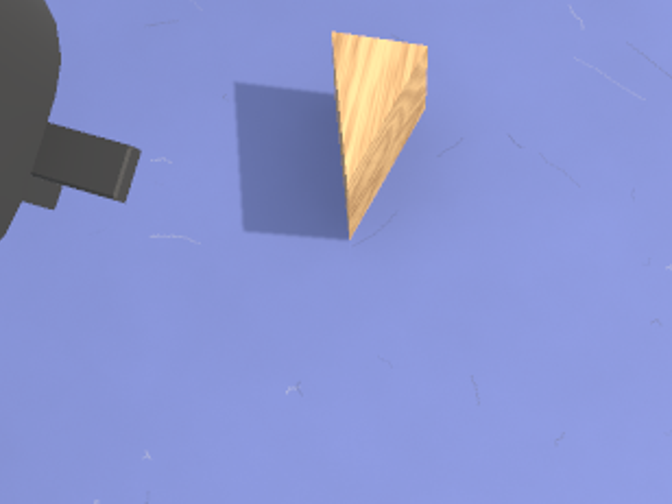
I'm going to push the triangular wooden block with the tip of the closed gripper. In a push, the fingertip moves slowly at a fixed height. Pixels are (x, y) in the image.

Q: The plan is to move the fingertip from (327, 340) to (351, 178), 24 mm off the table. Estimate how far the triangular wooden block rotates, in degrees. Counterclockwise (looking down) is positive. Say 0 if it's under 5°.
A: 0
